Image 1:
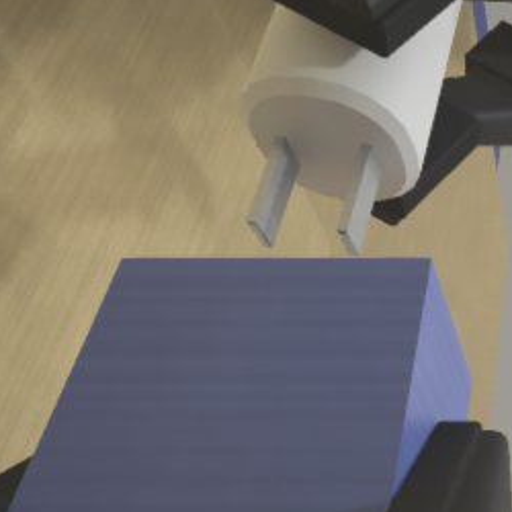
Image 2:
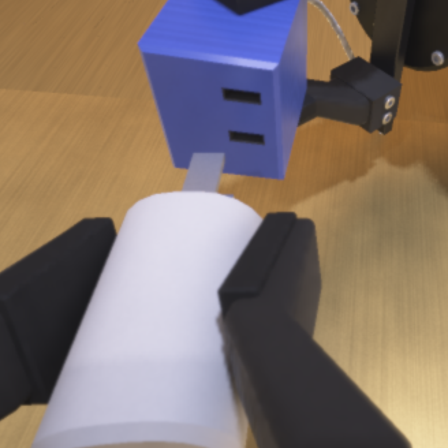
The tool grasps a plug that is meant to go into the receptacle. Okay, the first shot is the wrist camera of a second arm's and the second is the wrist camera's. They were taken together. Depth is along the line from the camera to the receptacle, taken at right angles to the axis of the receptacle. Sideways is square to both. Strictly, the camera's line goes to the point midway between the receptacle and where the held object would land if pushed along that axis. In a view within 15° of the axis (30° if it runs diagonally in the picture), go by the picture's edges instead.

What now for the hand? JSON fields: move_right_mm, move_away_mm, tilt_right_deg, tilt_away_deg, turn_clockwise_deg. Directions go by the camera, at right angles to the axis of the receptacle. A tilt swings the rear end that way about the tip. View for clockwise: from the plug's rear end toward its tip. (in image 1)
{"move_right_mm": 4.4, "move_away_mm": -7.1, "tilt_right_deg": -1, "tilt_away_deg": 8, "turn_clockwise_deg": 4}

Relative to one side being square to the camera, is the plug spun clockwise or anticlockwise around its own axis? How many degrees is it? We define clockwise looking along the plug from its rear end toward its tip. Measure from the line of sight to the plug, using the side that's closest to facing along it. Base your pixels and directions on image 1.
Clockwise, 27 degrees

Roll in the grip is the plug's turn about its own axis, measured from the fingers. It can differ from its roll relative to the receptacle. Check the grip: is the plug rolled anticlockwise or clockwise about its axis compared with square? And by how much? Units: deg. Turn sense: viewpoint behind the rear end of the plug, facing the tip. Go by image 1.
Clockwise, 7 degrees

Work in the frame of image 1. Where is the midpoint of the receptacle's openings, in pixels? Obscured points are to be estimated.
(325, 292)

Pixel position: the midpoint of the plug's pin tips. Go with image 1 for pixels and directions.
(303, 240)

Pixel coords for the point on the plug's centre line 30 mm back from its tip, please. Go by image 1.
(351, 85)

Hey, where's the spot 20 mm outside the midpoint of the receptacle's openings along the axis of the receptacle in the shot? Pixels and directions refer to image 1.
(354, 181)

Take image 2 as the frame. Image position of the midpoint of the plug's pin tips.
(215, 176)

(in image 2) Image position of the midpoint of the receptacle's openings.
(244, 118)

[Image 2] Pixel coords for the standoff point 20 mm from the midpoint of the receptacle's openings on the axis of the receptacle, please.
(221, 181)

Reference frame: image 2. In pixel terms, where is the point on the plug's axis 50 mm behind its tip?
(158, 401)

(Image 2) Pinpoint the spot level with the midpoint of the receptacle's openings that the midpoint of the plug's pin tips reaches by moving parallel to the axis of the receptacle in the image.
(229, 138)

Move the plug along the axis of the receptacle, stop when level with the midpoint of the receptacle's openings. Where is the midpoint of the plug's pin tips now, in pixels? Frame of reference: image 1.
(282, 311)

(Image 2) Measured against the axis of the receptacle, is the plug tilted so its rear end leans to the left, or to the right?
Right

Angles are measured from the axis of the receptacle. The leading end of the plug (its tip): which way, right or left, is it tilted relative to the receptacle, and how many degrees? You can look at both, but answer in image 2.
Left, 4°
